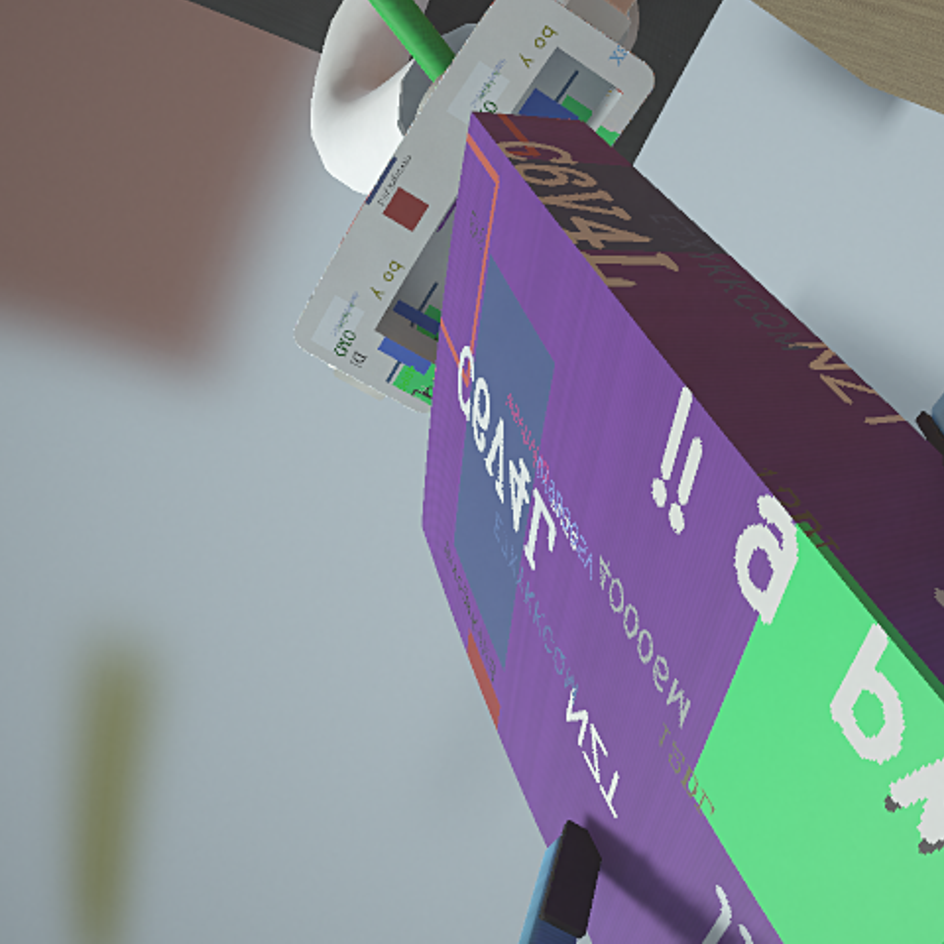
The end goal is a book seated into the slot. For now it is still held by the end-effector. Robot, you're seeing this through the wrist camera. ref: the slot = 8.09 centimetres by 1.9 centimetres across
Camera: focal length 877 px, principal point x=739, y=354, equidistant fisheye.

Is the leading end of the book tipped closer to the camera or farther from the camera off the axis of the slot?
closer
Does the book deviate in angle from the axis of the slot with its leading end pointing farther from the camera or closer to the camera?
closer
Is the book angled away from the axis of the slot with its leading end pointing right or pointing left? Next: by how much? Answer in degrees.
15° left
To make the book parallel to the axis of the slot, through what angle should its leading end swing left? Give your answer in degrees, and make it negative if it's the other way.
-15
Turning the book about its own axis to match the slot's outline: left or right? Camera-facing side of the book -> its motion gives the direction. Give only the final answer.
right
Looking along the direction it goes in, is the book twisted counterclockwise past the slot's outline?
Yes.
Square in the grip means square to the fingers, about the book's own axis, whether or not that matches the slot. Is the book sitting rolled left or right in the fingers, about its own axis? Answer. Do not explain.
left
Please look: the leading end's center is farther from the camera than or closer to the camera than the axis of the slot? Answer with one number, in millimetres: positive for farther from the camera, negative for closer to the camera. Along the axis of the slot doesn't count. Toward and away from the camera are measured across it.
6.5
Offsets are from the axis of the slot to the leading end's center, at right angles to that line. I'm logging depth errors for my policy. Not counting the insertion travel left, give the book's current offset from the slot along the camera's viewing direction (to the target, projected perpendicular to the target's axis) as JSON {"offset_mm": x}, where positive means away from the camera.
{"offset_mm": 6.5}
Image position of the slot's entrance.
x=492, y=212
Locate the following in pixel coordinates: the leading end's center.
x=488, y=342
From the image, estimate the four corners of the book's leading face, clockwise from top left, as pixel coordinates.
x=473, y=111, x=579, y=120, x=507, y=514, x=423, y=522
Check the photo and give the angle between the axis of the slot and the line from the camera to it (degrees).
14
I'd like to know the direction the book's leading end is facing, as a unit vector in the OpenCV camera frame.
[-0.48, -0.52, 0.71]
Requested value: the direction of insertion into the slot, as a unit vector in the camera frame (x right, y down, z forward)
[-0.26, -0.40, 0.88]
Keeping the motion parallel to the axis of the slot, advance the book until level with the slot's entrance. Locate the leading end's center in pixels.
x=489, y=239
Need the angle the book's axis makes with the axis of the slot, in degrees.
17
